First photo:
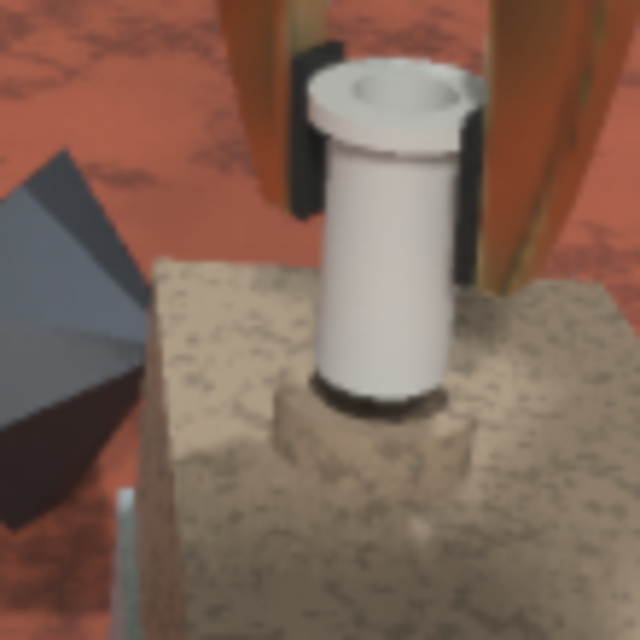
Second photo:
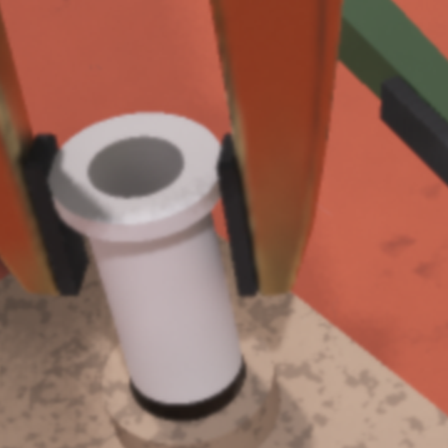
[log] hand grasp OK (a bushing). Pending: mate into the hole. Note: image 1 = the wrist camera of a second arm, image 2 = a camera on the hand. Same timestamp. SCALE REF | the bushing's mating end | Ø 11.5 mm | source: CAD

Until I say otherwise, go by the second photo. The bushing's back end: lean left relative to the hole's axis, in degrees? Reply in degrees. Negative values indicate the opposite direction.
-1
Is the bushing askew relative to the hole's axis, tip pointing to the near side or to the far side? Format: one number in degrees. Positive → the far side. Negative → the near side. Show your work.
Tip at (185, 362)
20 mm back along its center line: (147, 211)
If it were straight, that would be at (146, 224)
The difference has a component of 12.2 px to the far side
At about 7.75 px/mm, that's 12.2 / 7.75 = 1.6 mm
Its back end leans asin(1.6 / 20) = 5° that way, so its tip points to the near side
Final answer: -5
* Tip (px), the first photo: (380, 362)
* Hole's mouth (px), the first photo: (378, 389)
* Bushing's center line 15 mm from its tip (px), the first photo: (394, 207)
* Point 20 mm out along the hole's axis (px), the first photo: (407, 175)
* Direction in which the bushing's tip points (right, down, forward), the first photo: [-0.04, 0.91, 0.42]
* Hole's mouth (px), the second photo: (188, 375)
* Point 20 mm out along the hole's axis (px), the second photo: (149, 241)
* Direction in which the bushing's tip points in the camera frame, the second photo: [0.01, 0.62, 0.78]
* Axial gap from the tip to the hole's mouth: 2.4 mm
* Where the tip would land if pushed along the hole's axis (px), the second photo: (189, 376)
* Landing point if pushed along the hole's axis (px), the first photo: (377, 387)
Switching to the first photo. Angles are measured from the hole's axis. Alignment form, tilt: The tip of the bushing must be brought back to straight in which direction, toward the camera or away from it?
The tip must be brought back 4° toward the camera.
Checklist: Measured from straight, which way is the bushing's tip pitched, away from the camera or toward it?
The tip is pitched 4° away from the camera.
